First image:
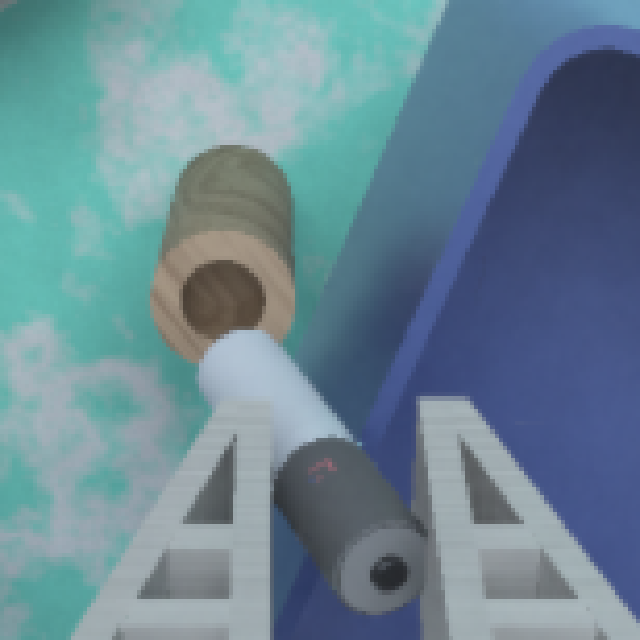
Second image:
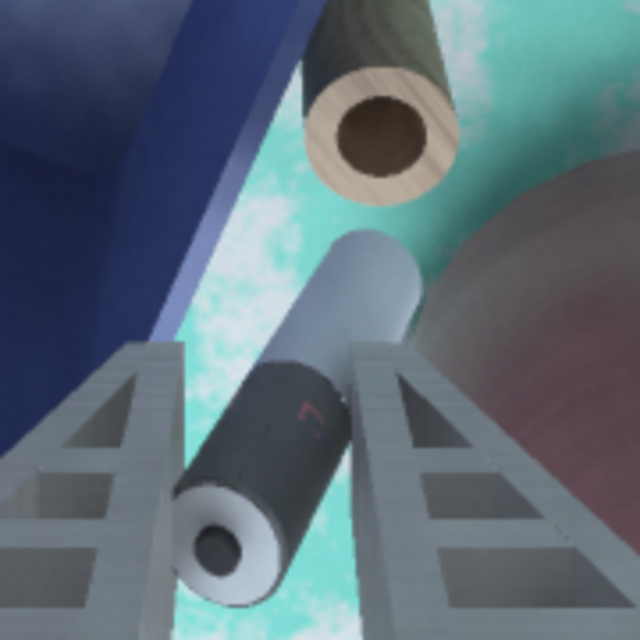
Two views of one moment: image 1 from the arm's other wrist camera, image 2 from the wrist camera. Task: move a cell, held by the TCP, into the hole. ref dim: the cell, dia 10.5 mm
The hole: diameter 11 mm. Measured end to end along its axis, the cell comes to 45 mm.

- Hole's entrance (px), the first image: (222, 300)
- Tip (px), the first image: (241, 369)
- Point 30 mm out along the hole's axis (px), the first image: (215, 377)
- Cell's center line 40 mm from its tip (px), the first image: (370, 548)
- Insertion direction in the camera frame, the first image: [0.00, -0.35, 0.94]
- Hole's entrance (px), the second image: (381, 137)
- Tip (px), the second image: (372, 276)
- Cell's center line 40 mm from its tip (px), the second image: (238, 513)
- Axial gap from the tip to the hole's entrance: 27.2 mm
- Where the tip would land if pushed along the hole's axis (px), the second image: (357, 136)
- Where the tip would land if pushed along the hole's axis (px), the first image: (245, 301)
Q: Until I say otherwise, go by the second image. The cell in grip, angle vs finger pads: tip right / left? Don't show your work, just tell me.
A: Right
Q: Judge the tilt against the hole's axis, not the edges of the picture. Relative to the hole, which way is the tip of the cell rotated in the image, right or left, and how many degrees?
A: Right, 18 degrees
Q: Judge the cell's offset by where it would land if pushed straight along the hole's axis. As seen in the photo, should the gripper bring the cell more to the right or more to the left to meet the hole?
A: It should bring it more to the right.
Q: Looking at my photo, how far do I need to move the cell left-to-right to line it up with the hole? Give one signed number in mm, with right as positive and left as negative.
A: +2.9 mm
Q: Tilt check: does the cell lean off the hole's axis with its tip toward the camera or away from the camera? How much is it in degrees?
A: Away, 10°
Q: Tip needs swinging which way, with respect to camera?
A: Toward the camera.
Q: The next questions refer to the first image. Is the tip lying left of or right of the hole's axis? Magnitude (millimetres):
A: Right, 2.9 mm
